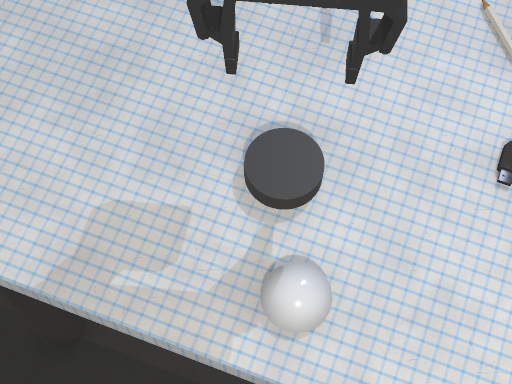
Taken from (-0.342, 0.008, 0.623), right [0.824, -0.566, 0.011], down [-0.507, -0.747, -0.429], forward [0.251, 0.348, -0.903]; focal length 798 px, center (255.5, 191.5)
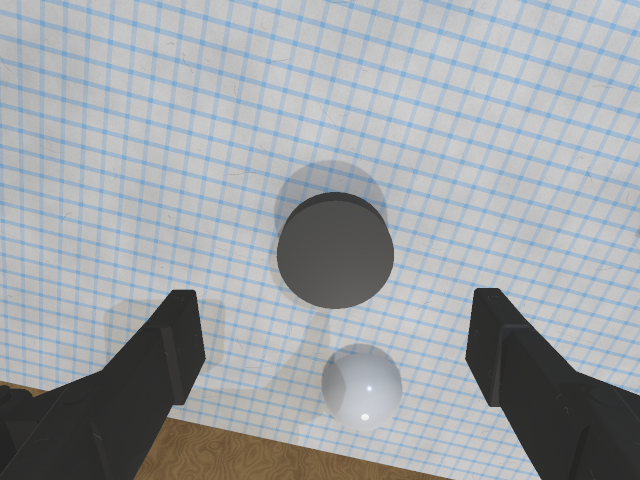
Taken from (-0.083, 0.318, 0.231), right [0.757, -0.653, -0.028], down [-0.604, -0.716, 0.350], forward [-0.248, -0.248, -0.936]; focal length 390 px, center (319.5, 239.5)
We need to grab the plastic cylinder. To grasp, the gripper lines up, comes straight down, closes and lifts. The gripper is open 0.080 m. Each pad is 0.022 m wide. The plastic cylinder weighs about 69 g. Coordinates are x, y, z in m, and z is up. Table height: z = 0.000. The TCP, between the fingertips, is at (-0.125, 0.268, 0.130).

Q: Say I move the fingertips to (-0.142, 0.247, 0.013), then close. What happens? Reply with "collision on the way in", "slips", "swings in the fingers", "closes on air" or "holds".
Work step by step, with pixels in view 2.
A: Open fingertips: (267, 257) and (399, 256)
Their height above the table: 0.013 m
Way in: clear.
The fingers overlap it by 0.007 m from their tips.
Width at the pads: 0.068 m
Once gripped, the pads press on it head-on.
Weight: about 69 g
Center of mass: (335, 251), 0.003 m horizontally from the middle of where it's gripped
The pads can hold that.
Answer: holds
